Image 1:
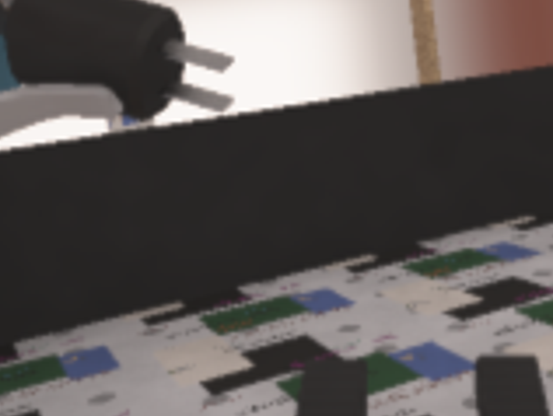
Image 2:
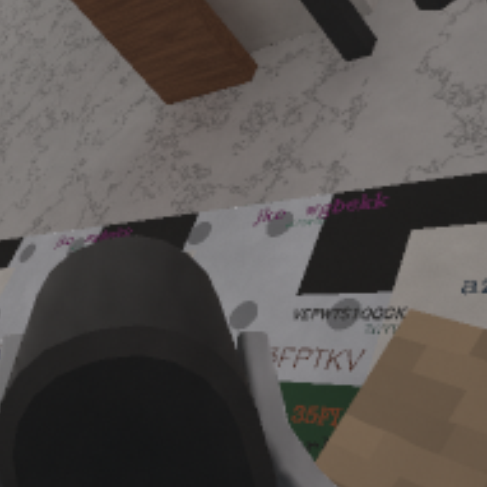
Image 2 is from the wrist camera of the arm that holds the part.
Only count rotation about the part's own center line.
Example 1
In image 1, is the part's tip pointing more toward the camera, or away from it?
toward

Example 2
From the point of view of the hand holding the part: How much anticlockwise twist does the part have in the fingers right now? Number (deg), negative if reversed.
15

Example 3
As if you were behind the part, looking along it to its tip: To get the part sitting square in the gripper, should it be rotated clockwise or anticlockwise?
clockwise

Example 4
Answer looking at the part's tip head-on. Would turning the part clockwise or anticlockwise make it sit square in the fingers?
anticlockwise
